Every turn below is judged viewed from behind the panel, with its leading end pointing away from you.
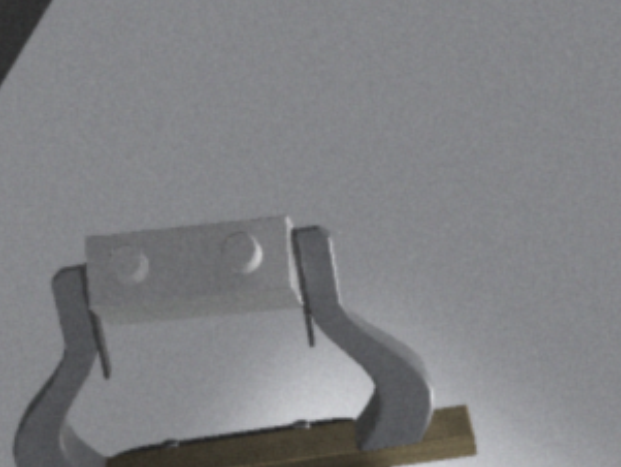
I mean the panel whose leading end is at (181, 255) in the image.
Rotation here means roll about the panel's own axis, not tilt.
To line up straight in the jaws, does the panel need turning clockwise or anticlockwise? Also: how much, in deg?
4 degrees clockwise
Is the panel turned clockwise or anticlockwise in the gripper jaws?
anticlockwise
